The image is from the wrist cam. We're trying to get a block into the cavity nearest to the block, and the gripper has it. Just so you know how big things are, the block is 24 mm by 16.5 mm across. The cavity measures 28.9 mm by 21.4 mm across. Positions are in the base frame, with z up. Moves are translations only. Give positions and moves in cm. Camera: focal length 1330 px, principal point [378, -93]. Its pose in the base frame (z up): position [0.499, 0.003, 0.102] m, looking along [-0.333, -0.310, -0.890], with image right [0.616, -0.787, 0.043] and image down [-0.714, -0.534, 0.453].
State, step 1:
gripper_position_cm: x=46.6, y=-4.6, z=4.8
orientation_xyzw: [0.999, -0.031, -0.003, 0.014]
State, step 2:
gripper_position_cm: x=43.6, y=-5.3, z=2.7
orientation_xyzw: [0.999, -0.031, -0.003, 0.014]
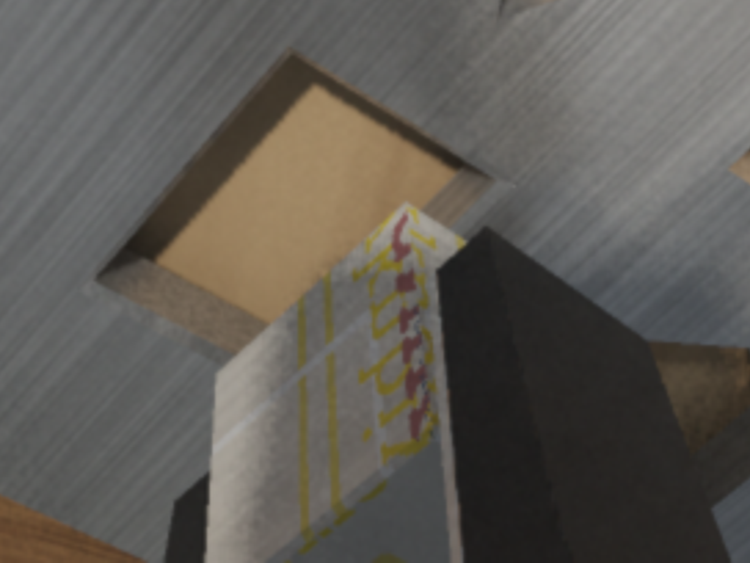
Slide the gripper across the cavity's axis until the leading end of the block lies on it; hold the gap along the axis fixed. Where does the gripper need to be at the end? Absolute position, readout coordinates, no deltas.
x=43.7, y=-4.3, z=2.7
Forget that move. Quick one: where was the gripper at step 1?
x=46.6, y=-4.6, z=4.8
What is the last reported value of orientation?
[0.999, -0.031, -0.003, 0.014]
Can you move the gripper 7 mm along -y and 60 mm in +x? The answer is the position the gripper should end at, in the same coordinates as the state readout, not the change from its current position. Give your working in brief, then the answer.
Now at x=43.6, y=-5.3, z=2.7
Move by x=6.0, y=-0.7, z=0.0
x: 43.6 + 6.0 = 49.6
y: -5.3 - 0.7 = -6.0
z: 2.7 + 0.0 = 2.7
Final answer: x=49.6, y=-6.0, z=2.7
